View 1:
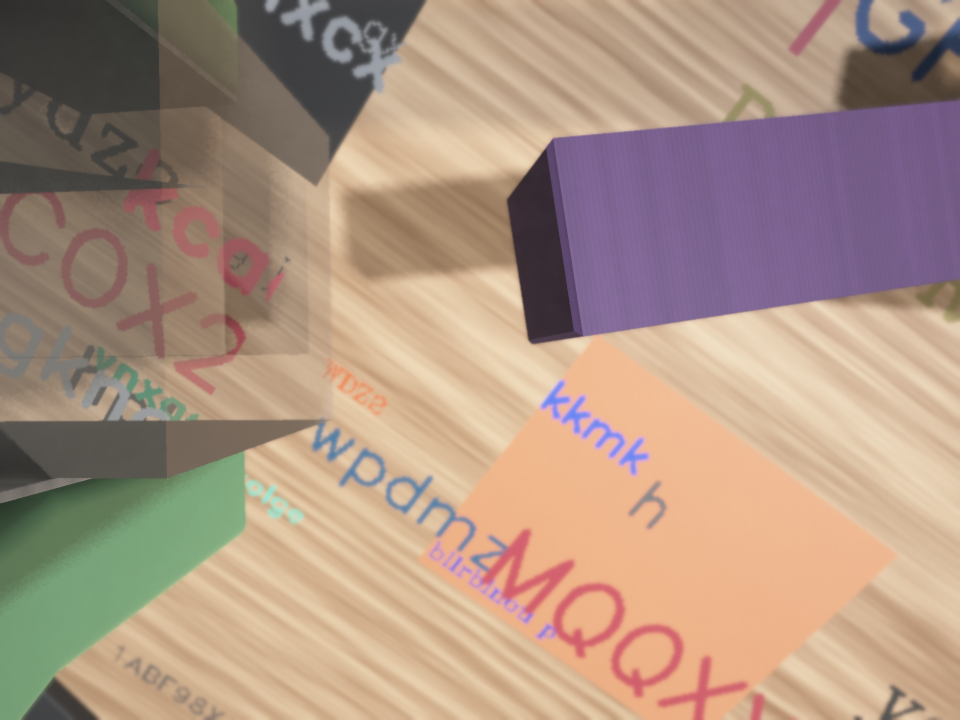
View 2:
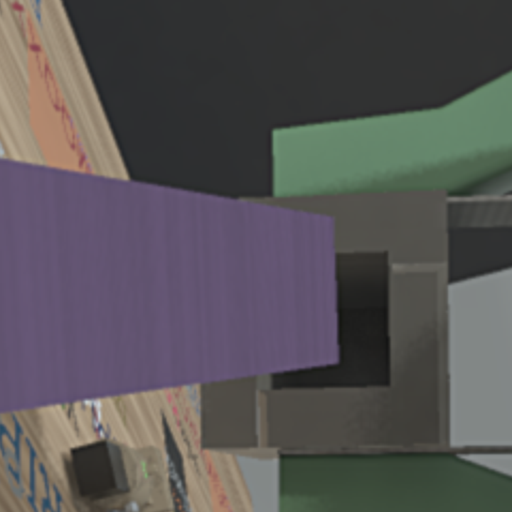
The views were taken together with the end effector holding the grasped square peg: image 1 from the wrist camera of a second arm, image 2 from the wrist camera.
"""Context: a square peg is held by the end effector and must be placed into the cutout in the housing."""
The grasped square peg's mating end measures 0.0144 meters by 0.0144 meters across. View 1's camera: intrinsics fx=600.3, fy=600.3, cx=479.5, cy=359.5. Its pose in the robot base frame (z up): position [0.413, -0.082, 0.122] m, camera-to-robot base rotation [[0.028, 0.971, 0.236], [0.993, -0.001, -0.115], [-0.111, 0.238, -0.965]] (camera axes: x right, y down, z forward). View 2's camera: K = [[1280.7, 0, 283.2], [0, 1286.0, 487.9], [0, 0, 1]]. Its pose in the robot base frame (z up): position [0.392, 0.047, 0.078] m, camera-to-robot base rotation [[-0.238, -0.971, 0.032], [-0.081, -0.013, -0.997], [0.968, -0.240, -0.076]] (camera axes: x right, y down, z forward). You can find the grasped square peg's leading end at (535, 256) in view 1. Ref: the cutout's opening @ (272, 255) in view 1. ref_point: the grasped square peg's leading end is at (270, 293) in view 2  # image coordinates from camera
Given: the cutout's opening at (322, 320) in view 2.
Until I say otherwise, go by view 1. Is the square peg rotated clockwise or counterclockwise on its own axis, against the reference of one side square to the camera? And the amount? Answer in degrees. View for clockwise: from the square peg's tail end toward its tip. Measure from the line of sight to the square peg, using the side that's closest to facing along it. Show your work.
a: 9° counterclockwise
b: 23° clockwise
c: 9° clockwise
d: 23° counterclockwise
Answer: Across its tip, its midline runs from (523, 176) to (547, 336)
Square to the camera, that would run from (526, 173) to (544, 336)
So it's rolled about 9° clockwise
Answer: c
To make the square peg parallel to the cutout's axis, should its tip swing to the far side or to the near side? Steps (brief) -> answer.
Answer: If it were straight, the square peg would be seen about 91° from end-on
It's seen about 106° from end-on
Its tail end leans 106 - 91 = 15° to the far side, so its tip points to the near side
Answer: Far side
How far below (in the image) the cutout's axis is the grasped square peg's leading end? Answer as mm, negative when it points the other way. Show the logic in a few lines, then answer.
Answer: Tip at (535, 256), cutout at (272, 255)
Gap along the axis ≈ 21.2 mm
Pushed straight in, it lands at (288, 262)
Its miss has a component of 7.7 px toward the bottom of the picture
Scale that way ≈ 12.19 px/mm
Offset = 7.7 / 12.19 = 0.6 mm
Answer: 0.6
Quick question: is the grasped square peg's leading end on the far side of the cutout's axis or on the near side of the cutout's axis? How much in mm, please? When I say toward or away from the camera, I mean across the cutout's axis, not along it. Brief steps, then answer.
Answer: Tip at (535, 256), cutout at (272, 255)
Gap along the axis ≈ 21.2 mm
Pushed straight in, it lands at (288, 262)
Its miss has a component of 15.1 px to the far side
Scale that way ≈ 4.71 px/mm
Offset = 15.1 / 4.71 = 3.2 mm
Answer: 3.2 mm to the far side
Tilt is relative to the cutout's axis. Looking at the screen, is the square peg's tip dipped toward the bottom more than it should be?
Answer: Yes
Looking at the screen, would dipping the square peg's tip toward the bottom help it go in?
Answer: No
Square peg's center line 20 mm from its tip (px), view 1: (750, 229)
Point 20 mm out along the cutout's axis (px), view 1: (520, 249)
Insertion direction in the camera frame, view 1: [-1.00, 0.01, 0.07]
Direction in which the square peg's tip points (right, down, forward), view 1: [-0.97, 0.15, -0.17]
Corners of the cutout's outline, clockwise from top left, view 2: (254, 256), (388, 250), (390, 386), (256, 389)
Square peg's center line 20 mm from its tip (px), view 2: (188, 293)
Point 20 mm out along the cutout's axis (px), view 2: (303, 295)
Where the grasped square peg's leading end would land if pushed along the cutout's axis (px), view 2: (295, 320)
